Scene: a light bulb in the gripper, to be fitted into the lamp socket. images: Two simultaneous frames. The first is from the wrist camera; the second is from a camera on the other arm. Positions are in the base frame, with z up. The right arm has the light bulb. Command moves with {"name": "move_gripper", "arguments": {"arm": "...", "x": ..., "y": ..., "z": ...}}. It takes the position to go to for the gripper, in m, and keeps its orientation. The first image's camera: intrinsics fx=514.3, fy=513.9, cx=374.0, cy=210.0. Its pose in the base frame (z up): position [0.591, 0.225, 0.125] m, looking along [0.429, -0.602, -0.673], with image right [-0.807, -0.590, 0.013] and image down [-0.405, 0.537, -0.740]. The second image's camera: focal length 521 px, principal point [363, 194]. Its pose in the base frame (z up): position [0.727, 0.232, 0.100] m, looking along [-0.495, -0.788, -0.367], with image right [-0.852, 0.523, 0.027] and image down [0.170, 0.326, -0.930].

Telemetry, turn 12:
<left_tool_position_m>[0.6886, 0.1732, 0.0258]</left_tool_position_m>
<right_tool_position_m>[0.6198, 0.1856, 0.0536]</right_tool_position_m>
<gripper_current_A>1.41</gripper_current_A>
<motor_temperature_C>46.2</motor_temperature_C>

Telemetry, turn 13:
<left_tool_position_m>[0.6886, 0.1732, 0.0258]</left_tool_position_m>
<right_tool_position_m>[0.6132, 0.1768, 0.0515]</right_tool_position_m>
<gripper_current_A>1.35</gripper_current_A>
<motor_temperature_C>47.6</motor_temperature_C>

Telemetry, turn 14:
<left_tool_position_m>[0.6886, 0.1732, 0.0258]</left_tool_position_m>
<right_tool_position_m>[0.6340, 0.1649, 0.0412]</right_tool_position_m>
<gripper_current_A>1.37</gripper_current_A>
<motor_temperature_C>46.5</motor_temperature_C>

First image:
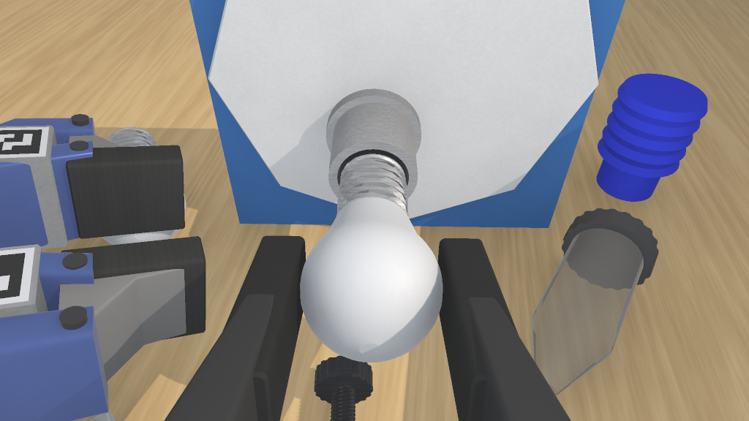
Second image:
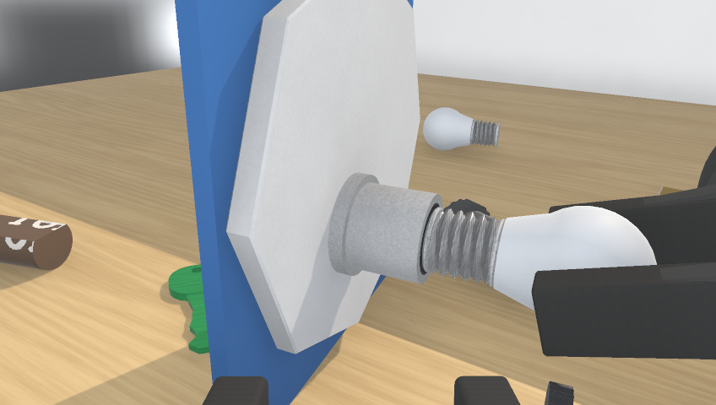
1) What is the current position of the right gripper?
[0.6340, 0.1649, 0.0412]
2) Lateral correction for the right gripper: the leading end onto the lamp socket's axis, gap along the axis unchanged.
{"name": "move_gripper", "arguments": {"arm": "right", "x": 0.6340, "y": 0.1649, "z": 0.0412}}
